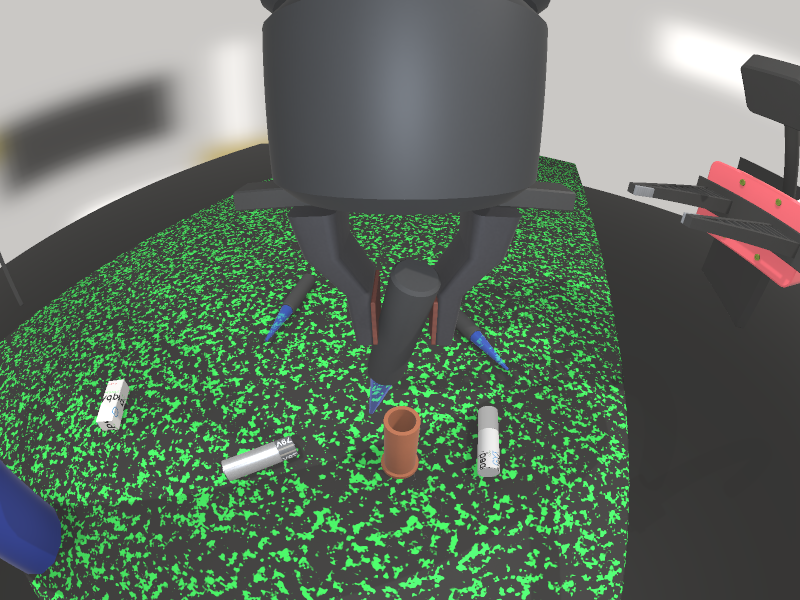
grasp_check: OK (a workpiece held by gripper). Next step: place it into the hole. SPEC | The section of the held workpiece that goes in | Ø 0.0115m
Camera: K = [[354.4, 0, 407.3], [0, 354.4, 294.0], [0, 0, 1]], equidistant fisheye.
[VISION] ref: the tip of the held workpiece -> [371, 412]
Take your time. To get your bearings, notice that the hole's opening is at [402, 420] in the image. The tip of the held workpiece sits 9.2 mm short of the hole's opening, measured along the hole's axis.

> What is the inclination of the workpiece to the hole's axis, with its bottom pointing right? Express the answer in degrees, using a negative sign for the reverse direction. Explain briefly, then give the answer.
Bottom at [371, 412]
50 mm back along its center line: [386, 365]
If it were straight, that would be at [367, 341]
The difference has a component of 19.5 px right
At about 2.43 px/mm, that's 19.5 / 2.43 = 8.0 mm
Its tail end leans asin(8.0 / 50) = 9° that way, so its bottom points left
Answer: -9
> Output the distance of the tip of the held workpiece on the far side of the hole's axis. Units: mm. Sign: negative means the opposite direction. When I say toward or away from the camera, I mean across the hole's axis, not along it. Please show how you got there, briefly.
Bottom at [371, 412], hole at [402, 420]
Gap along the axis ≈ 9.2 mm
Pushed straight in, it lands at [371, 421]
Its miss has a component of 1.8 px to the near side
Scale that way ≈ 1.49 px/mm
Offset = 1.8 / 1.49 = 1.2 mm
Answer: -1.2
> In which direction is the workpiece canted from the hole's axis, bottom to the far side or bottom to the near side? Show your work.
If it were straight, the workpiece would be seen about 36° from end-on
It's seen about 23° from end-on
Its tail end leans 36 - 23 = 13° to the near side, so its bottom points to the far side
Answer: Far side
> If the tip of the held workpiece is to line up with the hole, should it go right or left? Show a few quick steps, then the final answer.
Bottom at [371, 412], hole at [402, 420]
Gap along the axis ≈ 9.2 mm
Pushed straight in, it lands at [371, 421]
Its miss has a component of 30.3 px left
Scale that way ≈ 1.86 px/mm
Offset = 30.3 / 1.86 = 16.3 mm
Answer: Right
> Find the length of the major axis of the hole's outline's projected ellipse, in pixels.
28 px
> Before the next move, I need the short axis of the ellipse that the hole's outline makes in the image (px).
22 px
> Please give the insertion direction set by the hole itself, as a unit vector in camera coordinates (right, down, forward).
[-0.04, 0.82, 0.57]
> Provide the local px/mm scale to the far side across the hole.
1.5
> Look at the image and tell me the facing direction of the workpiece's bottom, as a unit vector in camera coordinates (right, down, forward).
[-0.21, 0.65, 0.73]
